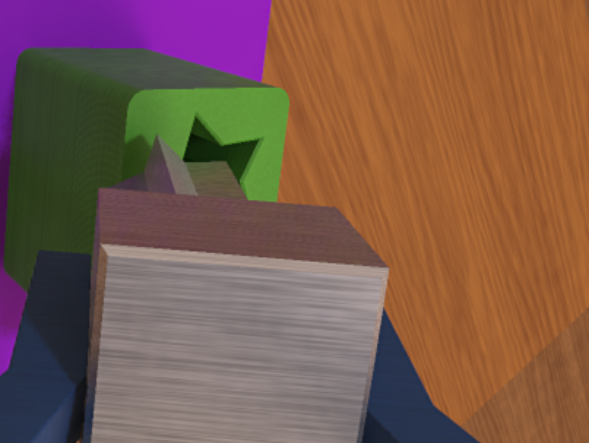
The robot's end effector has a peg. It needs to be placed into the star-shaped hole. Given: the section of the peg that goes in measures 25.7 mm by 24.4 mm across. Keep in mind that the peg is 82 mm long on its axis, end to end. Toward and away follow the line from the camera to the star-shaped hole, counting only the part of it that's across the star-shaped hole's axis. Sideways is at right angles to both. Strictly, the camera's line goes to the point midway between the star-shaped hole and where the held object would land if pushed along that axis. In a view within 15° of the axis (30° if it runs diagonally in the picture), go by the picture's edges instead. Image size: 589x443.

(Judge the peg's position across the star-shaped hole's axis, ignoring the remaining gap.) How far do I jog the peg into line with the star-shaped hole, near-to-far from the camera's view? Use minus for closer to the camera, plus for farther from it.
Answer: +14 mm
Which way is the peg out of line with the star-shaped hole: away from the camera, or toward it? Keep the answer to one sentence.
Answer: It is out of line toward the camera.
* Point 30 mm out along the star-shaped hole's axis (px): [297, 228]
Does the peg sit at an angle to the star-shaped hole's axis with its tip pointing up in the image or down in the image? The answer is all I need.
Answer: Up
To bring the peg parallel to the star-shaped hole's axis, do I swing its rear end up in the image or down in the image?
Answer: Up
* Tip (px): [170, 193]
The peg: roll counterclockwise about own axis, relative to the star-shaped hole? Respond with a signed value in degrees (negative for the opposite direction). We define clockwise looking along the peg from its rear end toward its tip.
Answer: 0.0
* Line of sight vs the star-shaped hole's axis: 40.1°
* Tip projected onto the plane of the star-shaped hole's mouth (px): [151, 183]
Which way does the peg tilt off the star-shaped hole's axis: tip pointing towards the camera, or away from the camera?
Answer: Away
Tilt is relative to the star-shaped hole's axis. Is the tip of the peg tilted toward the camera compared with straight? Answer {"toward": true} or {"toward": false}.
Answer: {"toward": false}
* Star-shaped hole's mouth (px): [208, 184]
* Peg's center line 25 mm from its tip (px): [182, 233]
